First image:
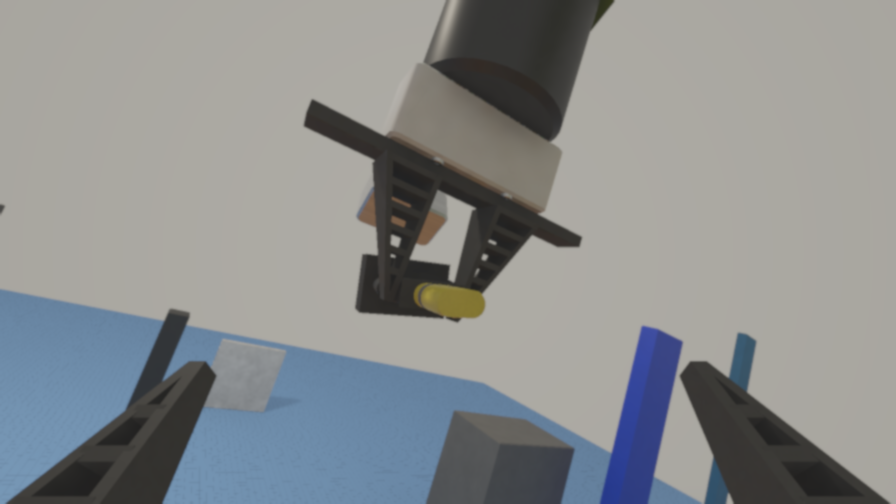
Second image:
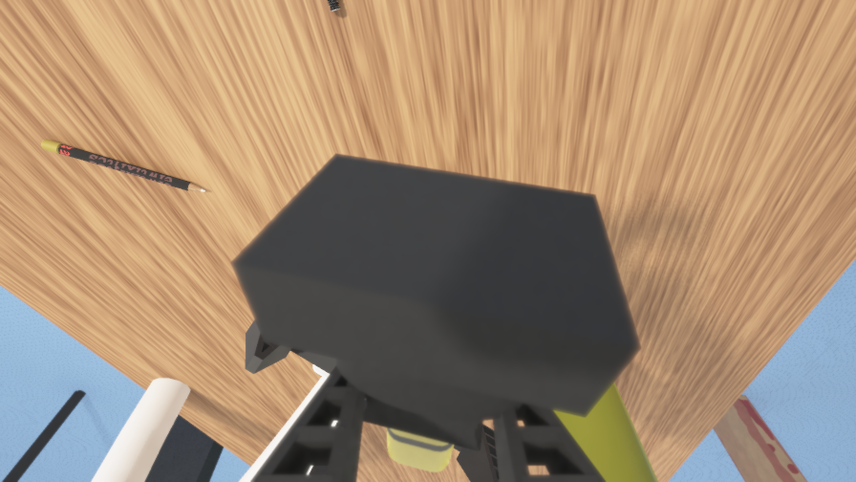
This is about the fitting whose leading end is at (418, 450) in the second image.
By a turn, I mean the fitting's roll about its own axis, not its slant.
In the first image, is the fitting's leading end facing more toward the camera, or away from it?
Toward
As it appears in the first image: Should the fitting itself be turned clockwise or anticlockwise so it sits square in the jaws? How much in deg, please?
Clockwise, 12°
